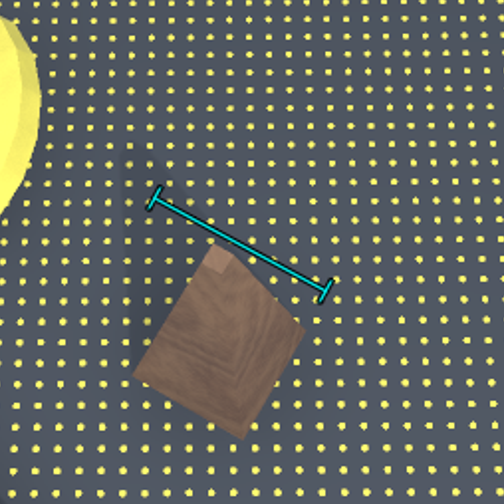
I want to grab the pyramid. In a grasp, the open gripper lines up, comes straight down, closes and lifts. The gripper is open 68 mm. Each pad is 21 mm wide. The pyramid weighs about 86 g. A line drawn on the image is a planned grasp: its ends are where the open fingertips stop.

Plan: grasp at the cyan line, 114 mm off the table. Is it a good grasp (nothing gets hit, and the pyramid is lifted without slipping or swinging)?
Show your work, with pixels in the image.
Open fingertips: (154, 198) and (325, 291)
Way in: clear.
The fingers overlap it by 14 mm from their tips.
Width at the pads: 12 mm
Once gripped, the pads press on it about 10° from head-on.
Weight: about 86 g
Center of mass: (218, 330), 5 mm horizontally from the middle of where it's gripped
The pads can hold that.
Answer: Yes.
